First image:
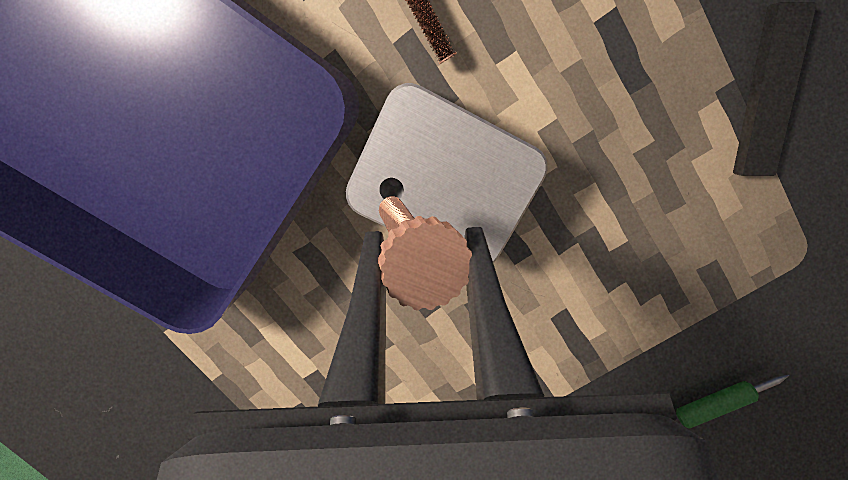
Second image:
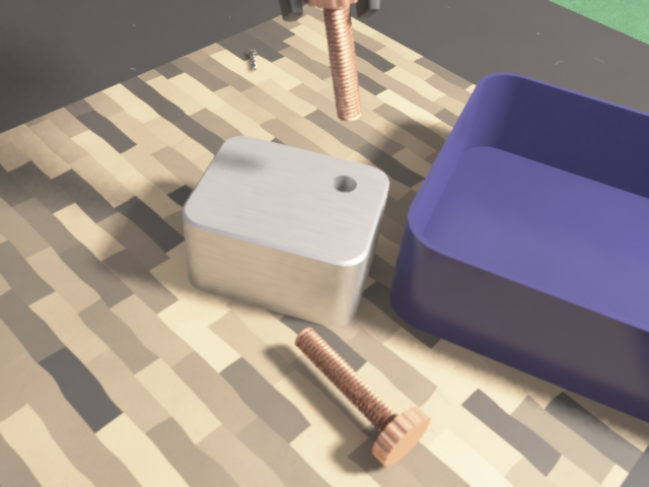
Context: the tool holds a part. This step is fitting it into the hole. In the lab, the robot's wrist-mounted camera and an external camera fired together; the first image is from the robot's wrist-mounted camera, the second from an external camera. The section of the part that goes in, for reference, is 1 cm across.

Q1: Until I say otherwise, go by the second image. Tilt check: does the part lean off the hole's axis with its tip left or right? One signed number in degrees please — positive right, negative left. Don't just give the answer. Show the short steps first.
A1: Tip at [349, 114]
30 mm back along its center line: [341, 49]
If it were straight, that would be at [358, 48]
The difference has a component of 16.6 px left
At about 2.72 px/mm, that's 16.6 / 2.72 = 6.1 mm
Its back end leans asin(6.1 / 30) = 12° that way, so its tip points right
=> 12
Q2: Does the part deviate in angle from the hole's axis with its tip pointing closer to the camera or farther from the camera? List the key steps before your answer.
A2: Tip at [349, 114]
30 mm back along its center line: [341, 49]
If it were straight, that would be at [358, 48]
The difference has a component of 2.1 px closer to the camera
At about 1.44 px/mm, that's 2.1 / 1.44 = 1.5 mm
Its back end leans asin(1.5 / 30) = 3° that way, so its tip points farther from the camera
=> farther
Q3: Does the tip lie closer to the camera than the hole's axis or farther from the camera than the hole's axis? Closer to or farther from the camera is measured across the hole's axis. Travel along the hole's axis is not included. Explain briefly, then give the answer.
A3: The second image: tip at [349, 114], hole at [344, 183]
The first image: tip at [391, 208], hole at [391, 189]
Let g be the gap along the axis, d the offset away from the second image's camera, and s the offset to the right in the second image
s ≈ -1.9 mm
In the second image it looks 27.5 mm out along the axis: 0.75 g + 0.66 d = 27.5
In the first image it looks 6.9 mm out along the axis: 0.21 g + 0.98 d - 0.02 s = 6.9
Solving: g = 37.6 mm, d = -1.1 mm
=> closer
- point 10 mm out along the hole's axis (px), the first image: [390, 194]
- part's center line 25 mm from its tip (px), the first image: [403, 228]
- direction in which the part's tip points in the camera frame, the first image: [-0.22, -0.31, 0.92]
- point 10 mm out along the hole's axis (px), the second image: [346, 166]
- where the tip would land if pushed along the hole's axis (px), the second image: [339, 184]
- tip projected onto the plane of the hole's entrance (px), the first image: [396, 188]
